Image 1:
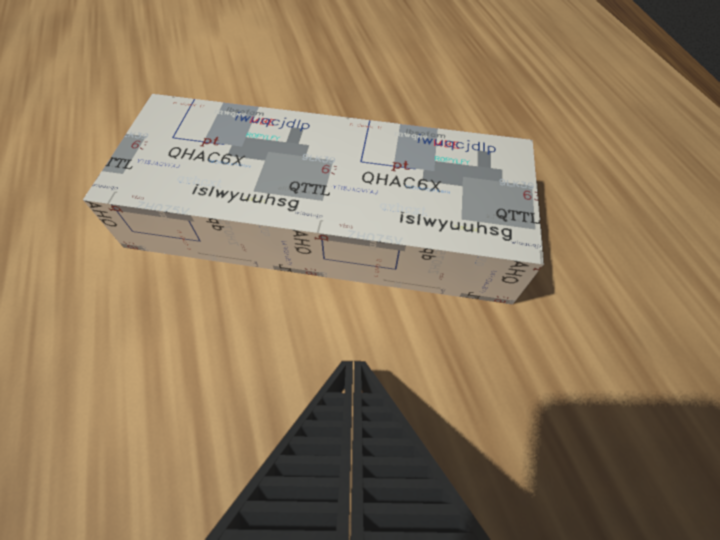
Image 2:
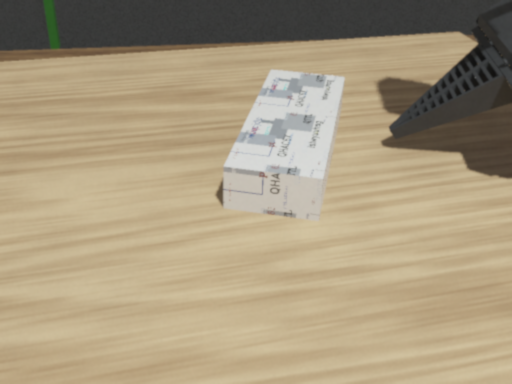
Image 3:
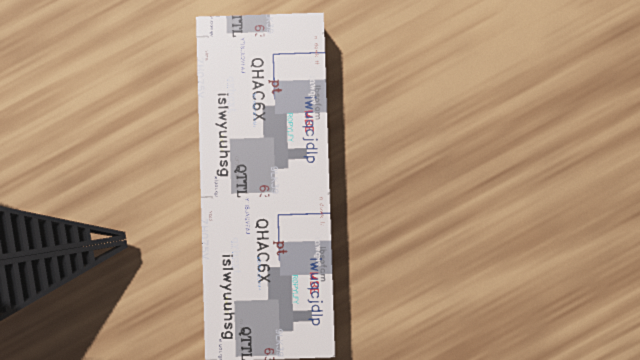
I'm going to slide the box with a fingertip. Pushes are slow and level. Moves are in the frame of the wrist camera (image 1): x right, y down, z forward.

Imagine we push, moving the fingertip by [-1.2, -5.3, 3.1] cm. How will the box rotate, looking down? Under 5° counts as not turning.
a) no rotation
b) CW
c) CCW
a

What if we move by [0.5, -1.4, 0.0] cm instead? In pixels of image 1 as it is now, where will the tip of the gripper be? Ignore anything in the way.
[369, 324]
